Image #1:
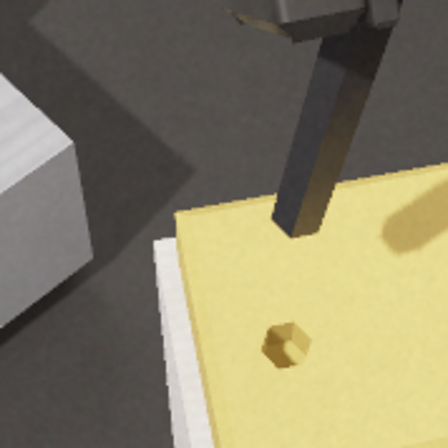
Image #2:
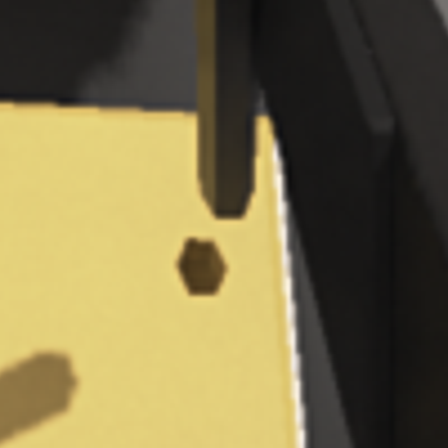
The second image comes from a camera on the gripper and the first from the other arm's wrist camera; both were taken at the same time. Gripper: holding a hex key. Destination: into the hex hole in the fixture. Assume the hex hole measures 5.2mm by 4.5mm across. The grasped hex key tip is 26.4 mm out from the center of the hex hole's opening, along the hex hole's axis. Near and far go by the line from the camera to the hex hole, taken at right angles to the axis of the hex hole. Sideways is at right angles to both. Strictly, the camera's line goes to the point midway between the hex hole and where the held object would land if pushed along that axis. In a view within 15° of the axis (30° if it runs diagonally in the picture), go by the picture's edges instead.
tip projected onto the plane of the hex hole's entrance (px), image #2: x=202, y=294
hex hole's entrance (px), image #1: x=286, y=345
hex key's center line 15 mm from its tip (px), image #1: x=325, y=129
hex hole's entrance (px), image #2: x=201, y=266
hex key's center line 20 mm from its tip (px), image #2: x=228, y=94

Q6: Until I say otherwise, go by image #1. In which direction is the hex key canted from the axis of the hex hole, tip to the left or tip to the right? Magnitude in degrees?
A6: 4° left

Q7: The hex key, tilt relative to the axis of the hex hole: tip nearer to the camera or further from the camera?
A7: nearer

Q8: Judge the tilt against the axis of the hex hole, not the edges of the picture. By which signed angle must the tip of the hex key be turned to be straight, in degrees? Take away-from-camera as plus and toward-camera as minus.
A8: +2°
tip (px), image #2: x=226, y=191
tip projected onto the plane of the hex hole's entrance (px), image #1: x=282, y=324
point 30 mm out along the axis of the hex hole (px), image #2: x=229, y=145

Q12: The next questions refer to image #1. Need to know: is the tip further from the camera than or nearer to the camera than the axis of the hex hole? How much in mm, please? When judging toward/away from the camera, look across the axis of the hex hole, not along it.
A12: 2.0 mm further

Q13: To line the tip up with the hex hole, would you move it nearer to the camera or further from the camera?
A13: nearer
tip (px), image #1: x=297, y=215
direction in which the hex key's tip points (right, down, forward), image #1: [-0.17, 0.53, 0.83]

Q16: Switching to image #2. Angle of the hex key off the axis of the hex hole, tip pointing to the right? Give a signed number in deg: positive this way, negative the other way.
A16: +4

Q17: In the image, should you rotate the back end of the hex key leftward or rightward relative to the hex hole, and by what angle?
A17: Rightward, 4°
